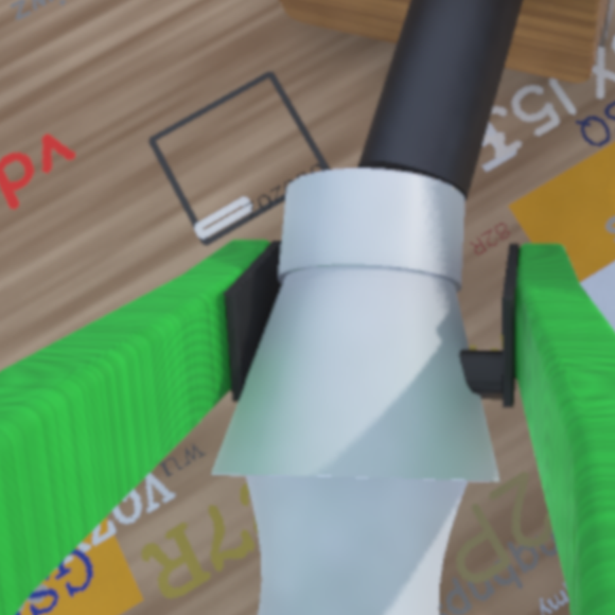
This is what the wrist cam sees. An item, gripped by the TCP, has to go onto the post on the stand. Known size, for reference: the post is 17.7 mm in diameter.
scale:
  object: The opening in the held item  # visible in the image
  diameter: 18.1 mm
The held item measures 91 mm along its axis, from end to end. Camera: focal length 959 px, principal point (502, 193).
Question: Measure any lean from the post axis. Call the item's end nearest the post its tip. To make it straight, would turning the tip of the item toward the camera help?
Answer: Yes
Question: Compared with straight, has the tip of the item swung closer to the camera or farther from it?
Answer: farther
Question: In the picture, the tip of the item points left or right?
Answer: left
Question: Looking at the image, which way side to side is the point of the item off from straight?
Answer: Left
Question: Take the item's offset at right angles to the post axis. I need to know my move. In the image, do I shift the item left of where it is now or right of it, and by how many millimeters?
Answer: Right of it, 4.7 mm
